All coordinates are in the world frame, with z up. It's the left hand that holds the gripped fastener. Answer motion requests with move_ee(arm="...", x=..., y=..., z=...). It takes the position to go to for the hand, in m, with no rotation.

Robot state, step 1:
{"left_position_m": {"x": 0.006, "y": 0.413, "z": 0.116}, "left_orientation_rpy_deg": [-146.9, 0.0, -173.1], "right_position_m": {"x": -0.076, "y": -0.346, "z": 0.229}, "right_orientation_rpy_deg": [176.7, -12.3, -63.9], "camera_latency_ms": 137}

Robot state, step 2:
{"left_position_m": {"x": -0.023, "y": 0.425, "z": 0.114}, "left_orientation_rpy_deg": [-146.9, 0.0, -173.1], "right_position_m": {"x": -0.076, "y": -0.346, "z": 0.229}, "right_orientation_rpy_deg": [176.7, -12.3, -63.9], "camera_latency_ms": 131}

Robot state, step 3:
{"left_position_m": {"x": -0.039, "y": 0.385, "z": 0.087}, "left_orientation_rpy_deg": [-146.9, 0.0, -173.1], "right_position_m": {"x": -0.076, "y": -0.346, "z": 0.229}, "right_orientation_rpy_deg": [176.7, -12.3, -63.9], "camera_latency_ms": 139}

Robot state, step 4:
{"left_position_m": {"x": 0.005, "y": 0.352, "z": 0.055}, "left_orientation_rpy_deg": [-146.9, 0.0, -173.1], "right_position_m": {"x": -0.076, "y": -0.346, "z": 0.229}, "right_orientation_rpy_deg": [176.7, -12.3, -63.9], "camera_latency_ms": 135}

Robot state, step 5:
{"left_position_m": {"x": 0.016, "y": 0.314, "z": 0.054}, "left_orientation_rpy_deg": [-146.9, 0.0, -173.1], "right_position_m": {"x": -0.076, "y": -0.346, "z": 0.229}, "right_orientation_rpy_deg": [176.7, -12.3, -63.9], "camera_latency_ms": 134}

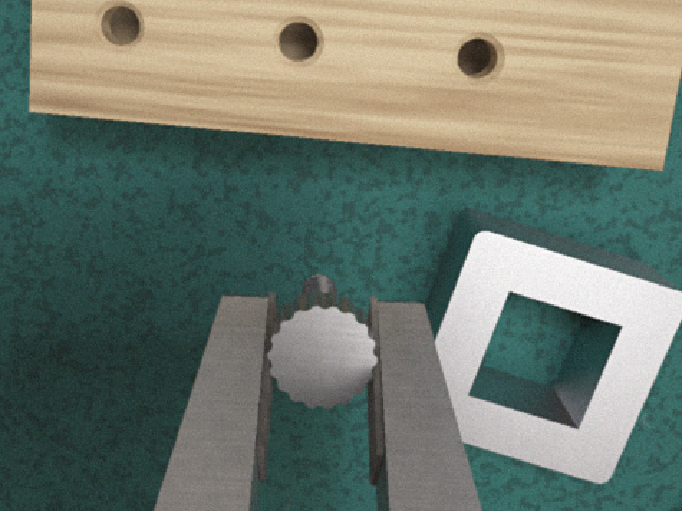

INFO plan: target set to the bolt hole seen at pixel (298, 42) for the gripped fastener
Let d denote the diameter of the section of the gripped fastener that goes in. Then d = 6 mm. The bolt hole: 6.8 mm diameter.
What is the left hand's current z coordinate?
0.054 m
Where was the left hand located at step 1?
{"x": 0.006, "y": 0.413, "z": 0.116}
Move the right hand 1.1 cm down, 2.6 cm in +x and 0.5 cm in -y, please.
move_ee(arm="right", x=-0.050, y=-0.351, z=0.218)
